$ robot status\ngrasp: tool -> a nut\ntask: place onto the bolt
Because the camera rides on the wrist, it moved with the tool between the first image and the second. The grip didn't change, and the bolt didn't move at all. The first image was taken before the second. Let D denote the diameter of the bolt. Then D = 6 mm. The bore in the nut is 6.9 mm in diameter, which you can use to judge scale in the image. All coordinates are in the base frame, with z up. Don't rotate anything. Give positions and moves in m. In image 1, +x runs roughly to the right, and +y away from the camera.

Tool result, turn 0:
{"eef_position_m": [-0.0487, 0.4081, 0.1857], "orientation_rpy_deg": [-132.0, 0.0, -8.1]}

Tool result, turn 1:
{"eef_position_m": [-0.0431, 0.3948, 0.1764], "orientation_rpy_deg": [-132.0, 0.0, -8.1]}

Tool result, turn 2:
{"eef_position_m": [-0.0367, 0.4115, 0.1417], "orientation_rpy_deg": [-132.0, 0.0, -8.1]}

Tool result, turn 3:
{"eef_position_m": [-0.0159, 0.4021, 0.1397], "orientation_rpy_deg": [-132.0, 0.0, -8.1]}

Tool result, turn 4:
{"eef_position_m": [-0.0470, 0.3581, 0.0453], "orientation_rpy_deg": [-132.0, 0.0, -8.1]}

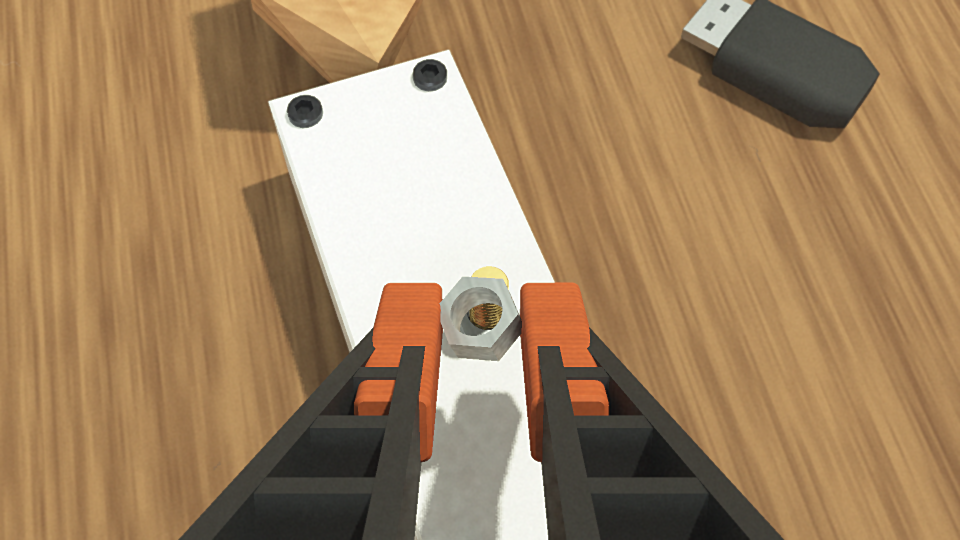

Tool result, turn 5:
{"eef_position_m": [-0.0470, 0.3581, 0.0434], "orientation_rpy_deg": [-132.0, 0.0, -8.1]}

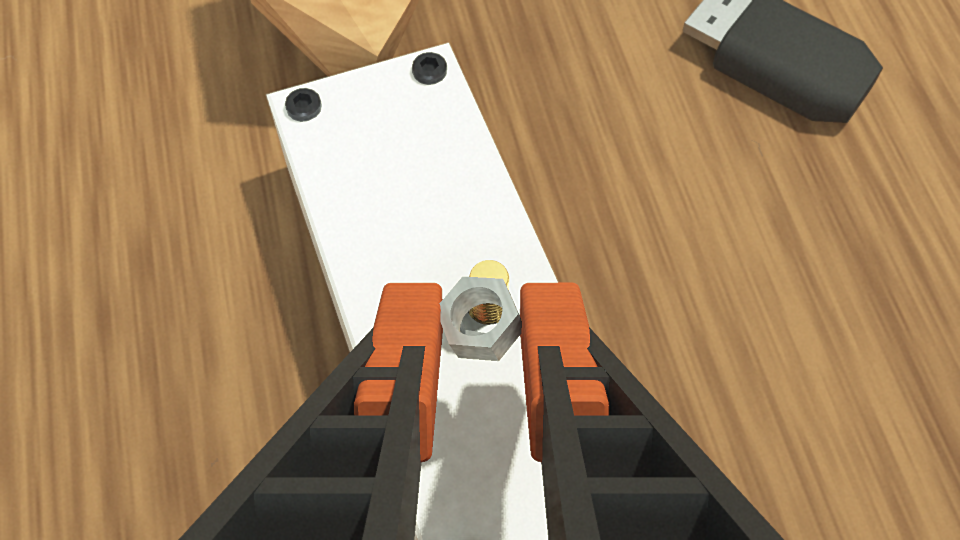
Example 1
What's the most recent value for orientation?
[-132.0, 0.0, -8.1]
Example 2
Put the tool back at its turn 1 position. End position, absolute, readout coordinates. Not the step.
[-0.0431, 0.3948, 0.1764]
